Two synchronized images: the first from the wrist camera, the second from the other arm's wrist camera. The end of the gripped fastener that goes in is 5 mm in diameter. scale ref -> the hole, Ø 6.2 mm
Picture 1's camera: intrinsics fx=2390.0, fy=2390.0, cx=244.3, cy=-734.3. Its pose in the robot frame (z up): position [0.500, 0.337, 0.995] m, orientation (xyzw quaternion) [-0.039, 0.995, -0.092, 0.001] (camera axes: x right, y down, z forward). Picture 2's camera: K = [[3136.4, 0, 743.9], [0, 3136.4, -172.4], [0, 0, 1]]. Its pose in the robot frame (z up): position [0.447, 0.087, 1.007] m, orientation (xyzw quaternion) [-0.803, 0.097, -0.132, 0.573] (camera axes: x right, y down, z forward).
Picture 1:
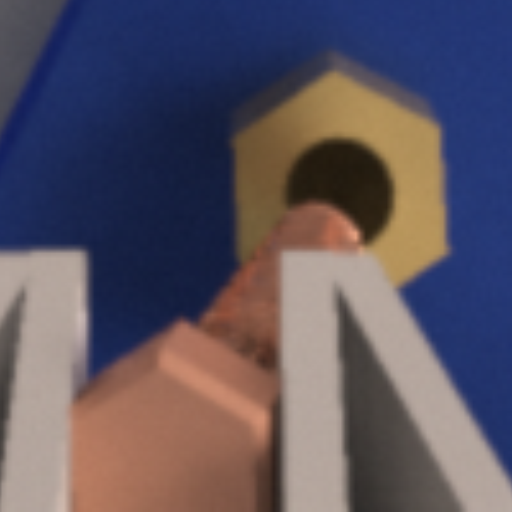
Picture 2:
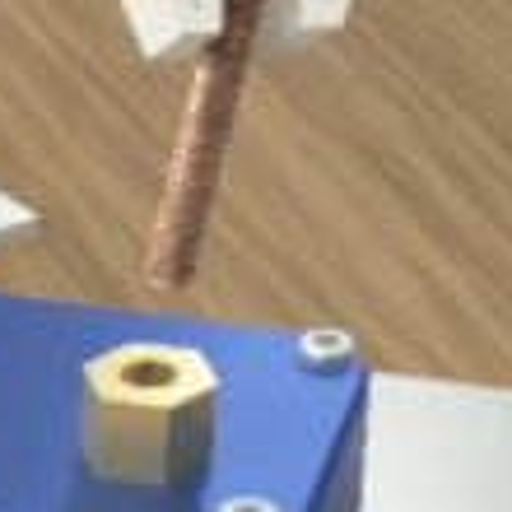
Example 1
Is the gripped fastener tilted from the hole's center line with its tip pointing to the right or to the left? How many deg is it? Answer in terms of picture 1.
right, 11°
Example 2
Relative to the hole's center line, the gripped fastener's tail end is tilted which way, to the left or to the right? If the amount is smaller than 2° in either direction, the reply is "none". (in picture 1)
left
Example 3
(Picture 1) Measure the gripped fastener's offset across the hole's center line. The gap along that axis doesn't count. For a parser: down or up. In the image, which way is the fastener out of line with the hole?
down
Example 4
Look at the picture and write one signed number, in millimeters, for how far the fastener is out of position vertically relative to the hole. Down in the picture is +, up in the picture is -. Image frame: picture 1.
+1.0 mm
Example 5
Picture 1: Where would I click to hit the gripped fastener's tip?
[315, 252]
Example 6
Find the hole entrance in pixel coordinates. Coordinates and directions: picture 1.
[340, 195]
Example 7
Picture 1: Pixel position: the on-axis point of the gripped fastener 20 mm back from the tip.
[247, 355]
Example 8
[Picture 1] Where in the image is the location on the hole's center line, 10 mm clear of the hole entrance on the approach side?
[348, 234]
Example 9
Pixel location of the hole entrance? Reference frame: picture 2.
[150, 374]
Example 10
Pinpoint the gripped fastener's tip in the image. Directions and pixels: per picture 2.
[169, 280]
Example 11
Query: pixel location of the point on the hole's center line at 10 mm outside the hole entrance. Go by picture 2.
[154, 282]
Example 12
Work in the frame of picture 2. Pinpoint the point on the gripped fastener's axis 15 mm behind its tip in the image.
[203, 140]
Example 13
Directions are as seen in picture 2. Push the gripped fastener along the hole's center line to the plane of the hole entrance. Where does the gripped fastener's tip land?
[164, 367]
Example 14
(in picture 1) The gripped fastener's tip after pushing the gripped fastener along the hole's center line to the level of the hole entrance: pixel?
[309, 213]
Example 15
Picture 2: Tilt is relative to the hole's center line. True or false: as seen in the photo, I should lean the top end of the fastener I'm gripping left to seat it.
True
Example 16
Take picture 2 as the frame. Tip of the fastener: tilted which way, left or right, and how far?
10° to the left
